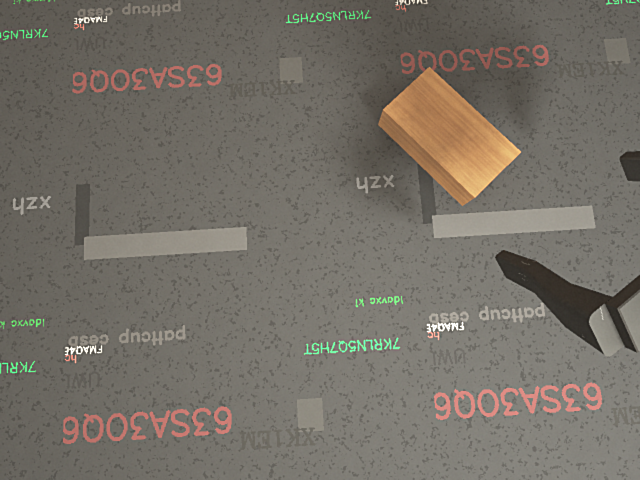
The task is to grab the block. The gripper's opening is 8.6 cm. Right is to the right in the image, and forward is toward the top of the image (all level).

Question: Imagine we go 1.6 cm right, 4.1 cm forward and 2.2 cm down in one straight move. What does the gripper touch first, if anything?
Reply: Nothing
